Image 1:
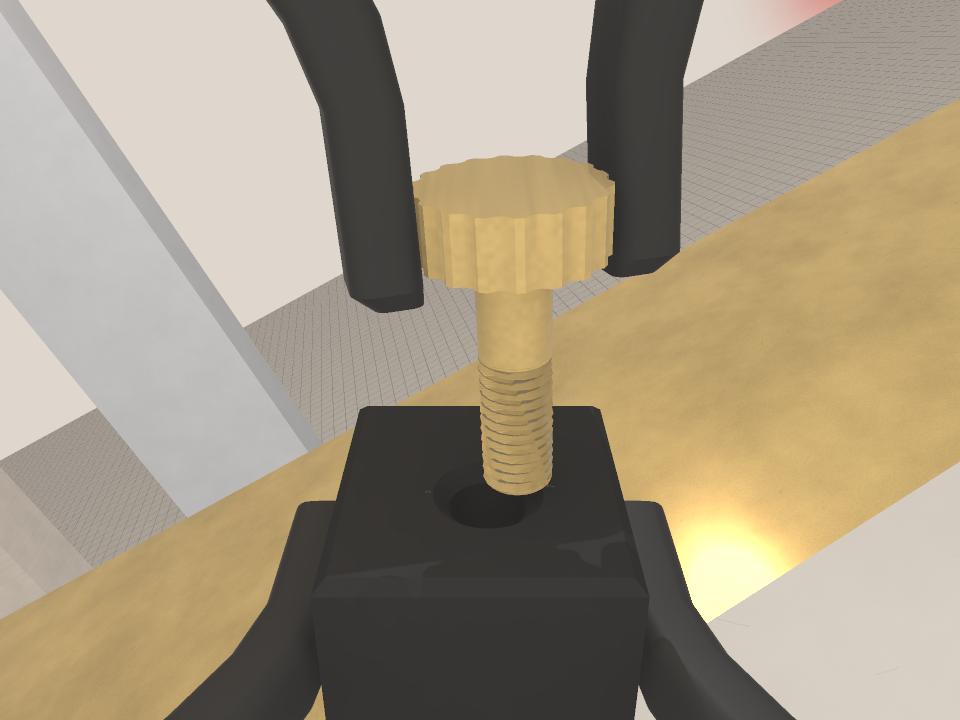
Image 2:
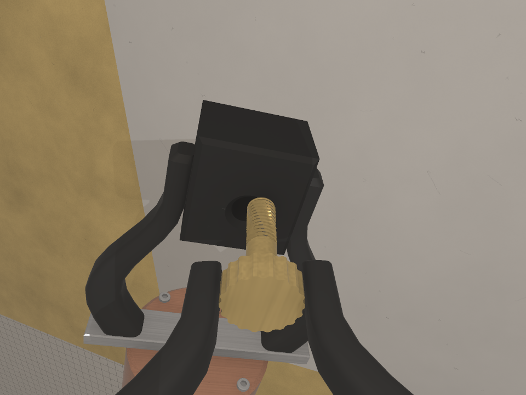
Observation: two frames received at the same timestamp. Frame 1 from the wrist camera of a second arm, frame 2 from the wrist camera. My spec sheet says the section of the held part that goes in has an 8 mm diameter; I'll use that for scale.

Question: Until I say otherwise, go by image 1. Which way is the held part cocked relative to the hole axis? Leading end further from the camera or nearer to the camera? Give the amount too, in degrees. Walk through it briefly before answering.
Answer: If it were straight, the held part would be seen about 55° from end-on
It's seen about 52° from end-on
Its rear end leans 55 - 52 = 3° nearer to the camera, so its leading end points further from the camera
=> further, 3°
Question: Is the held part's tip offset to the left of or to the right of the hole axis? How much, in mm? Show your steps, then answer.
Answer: Leading end at (518, 474), hole at (488, 493)
Gap along the axis ≈ 0.4 mm
Pushed straight in, it lands at (517, 477)
Its miss has a component of 29.6 px to the right
Scale that way ≈ 8.9 px/mm
Offset = 29.6 / 8.9 = 3.3 mm
=> right, 3.3 mm
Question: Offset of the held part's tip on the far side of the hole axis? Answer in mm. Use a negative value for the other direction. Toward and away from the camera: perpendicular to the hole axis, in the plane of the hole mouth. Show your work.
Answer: Image 1: leading end at (518, 474), hole at (488, 493)
Image 2: leading end at (261, 207), hole at (246, 213)
Let g be the gap along the axis, d the offset away from image 1's camera, and s the offset to the right in image 1
s ≈ 3.3 mm
In image 1 it looks 2.1 mm out along the axis: 0.81 g + 0.59 d - 0.01 s = 2.1
In image 2 it looks -1.3 mm out along the axis: 0.61 g - 0.75 d + 0.23 s = -1.3
Solving: g = 0.4 mm, d = 3.1 mm
=> 3.1
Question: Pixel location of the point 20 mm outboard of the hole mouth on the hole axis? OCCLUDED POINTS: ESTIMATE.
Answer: (489, 329)
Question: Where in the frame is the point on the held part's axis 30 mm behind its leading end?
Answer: (511, 224)
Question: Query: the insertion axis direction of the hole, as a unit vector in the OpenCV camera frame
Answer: [0.00, 0.89, 0.45]
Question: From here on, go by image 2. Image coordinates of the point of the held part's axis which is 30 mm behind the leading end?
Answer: (261, 291)
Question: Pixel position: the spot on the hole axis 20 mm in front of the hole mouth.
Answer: (249, 263)
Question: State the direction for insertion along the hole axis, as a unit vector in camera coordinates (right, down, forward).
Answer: [-0.06, -0.58, 0.81]
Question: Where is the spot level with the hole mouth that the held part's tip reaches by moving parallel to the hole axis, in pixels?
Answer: (261, 206)
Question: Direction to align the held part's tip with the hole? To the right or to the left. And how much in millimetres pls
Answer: left, 4.1 mm
